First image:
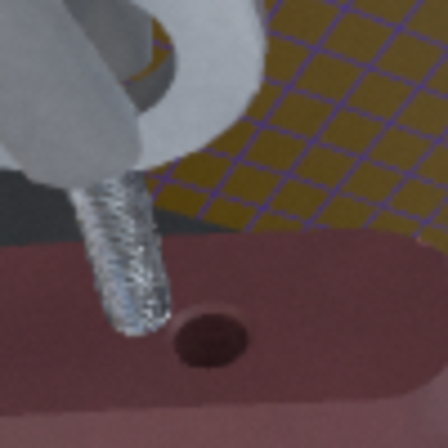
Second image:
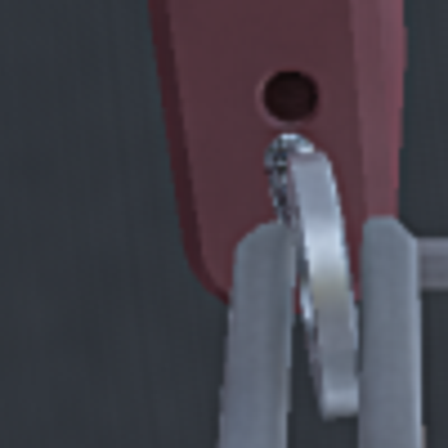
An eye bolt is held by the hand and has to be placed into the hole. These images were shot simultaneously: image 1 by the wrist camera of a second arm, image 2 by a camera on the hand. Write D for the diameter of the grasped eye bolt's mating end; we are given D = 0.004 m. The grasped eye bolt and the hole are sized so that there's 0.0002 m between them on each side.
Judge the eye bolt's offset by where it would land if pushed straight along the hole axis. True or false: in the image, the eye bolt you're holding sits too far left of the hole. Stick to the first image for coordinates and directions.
True
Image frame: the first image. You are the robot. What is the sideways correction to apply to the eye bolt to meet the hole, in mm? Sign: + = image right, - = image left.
+3.9 mm
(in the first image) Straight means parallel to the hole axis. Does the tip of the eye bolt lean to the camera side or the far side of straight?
It leans to the far side, by 11°.
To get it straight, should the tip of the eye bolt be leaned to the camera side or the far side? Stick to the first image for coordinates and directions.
Lean it 11° to the camera side.
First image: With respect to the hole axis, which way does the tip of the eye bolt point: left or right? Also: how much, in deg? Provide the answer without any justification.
right, 2°
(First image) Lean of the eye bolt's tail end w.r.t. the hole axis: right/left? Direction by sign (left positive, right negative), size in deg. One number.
2
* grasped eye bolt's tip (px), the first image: [139, 308]
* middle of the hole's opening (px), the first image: [209, 334]
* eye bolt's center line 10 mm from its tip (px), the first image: [112, 205]
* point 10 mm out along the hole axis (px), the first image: [193, 211]
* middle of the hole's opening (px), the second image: [289, 99]
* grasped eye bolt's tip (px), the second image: [289, 155]
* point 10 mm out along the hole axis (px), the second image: [276, 146]
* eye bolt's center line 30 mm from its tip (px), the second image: [337, 342]
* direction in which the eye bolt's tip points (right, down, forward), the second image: [-0.20, -0.55, 0.81]
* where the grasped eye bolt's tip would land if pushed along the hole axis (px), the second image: [292, 143]
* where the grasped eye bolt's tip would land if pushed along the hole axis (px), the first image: [144, 336]
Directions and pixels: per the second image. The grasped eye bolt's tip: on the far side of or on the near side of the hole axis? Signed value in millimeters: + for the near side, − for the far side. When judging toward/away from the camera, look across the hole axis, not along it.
-3.8
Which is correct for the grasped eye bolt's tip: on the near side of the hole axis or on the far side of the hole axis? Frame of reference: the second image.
far side
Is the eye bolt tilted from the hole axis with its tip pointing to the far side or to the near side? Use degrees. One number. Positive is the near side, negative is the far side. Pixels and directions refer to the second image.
-3
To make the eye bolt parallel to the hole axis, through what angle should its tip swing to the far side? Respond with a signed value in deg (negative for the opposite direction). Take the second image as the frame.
-3
